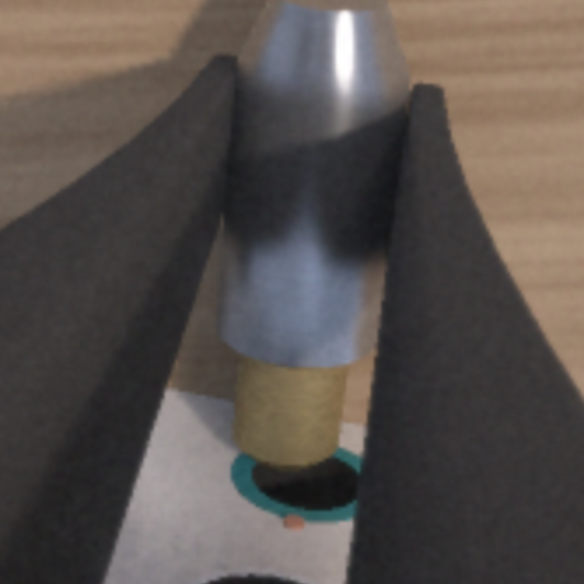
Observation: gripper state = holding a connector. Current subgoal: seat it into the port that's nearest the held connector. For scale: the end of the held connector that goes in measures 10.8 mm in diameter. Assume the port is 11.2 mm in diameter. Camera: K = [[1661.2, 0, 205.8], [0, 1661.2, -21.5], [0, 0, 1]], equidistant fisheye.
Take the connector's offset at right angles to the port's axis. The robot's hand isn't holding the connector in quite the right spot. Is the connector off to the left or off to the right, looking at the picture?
It's off to the left.
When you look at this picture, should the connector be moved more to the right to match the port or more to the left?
right
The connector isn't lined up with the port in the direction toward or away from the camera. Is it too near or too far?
Too far
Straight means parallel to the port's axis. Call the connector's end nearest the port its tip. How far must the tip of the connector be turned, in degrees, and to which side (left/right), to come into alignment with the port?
2 degrees, left
